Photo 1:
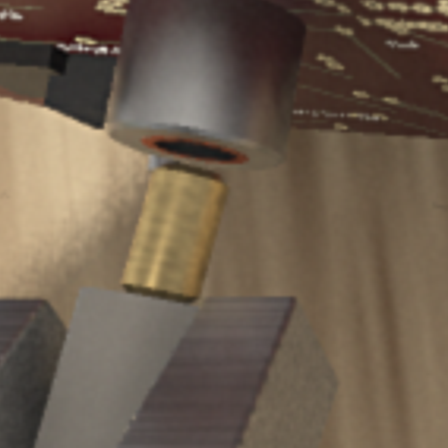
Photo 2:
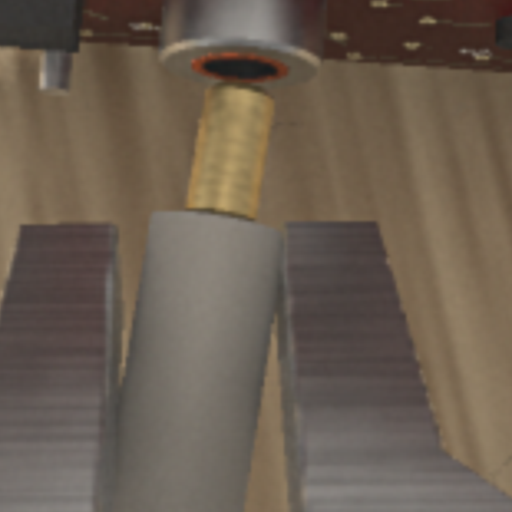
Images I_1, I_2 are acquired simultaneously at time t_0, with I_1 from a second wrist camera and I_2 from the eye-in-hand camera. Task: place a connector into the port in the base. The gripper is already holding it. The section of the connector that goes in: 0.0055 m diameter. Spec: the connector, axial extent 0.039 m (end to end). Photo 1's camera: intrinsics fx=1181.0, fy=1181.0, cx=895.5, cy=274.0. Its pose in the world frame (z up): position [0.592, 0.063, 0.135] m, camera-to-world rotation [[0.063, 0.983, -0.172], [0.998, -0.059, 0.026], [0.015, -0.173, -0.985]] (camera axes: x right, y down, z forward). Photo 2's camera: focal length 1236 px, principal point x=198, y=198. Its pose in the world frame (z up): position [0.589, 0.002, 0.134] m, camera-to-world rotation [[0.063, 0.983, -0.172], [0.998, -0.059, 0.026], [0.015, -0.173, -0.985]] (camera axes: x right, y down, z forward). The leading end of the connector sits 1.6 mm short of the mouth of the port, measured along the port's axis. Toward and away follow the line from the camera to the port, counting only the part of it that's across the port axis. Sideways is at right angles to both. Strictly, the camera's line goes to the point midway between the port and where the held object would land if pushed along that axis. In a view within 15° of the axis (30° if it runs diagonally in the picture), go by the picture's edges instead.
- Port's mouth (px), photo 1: x=196, y=150
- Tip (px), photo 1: x=194, y=169
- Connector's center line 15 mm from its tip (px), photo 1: x=144, y=350
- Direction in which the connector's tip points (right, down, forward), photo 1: [0.16, -0.97, 0.17]
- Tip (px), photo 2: x=241, y=88
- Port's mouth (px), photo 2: x=240, y=68
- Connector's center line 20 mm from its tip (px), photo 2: x=199, y=343
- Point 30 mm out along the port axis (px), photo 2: x=214, y=460
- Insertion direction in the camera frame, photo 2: [0.07, -0.98, 0.17]
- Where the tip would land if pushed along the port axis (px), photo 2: x=243, y=68
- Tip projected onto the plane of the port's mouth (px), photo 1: x=198, y=150
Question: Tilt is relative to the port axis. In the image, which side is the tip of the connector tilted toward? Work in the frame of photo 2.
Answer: Right
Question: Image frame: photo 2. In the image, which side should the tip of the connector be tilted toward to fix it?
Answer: Left
